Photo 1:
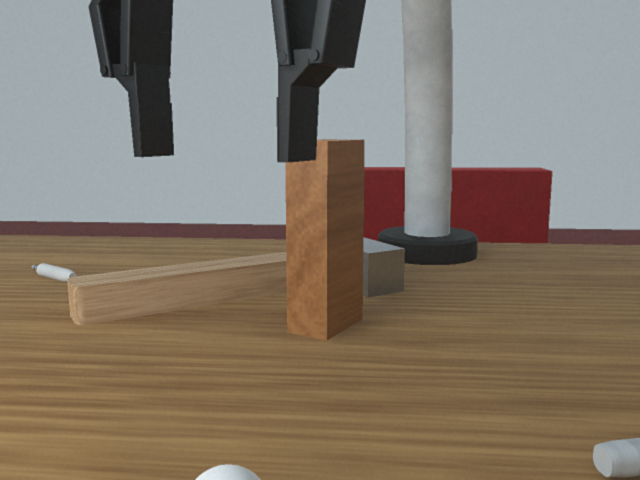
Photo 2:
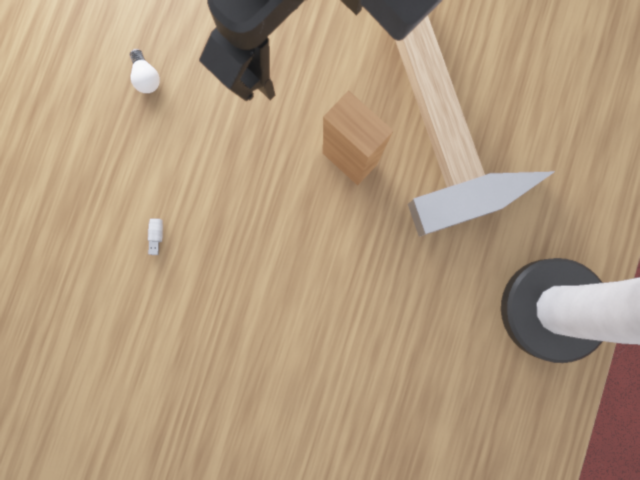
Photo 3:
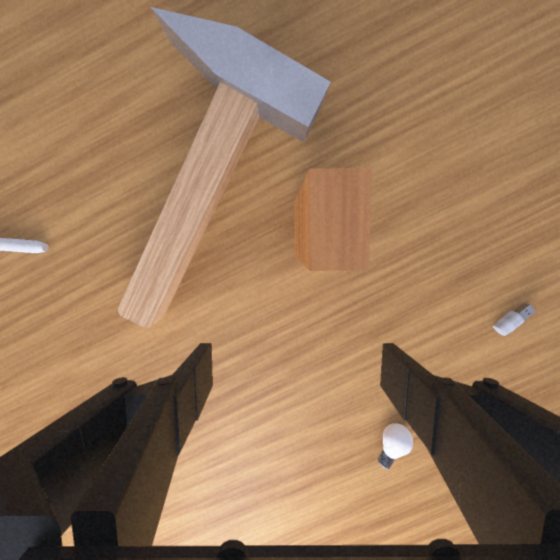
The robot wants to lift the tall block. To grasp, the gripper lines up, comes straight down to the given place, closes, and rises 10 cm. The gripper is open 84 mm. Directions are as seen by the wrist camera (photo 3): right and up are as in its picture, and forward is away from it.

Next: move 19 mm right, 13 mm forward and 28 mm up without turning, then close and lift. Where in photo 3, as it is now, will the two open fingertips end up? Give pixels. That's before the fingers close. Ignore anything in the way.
(253, 304) and (407, 305)

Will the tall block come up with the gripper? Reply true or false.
false

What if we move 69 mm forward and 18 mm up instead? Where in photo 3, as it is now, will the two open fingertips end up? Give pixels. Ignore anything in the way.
(234, 312) and (347, 312)

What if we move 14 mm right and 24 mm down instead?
(240, 412) and (409, 412)

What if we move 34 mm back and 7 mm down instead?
(190, 409) and (413, 409)

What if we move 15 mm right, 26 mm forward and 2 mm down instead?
(249, 354) and (391, 354)
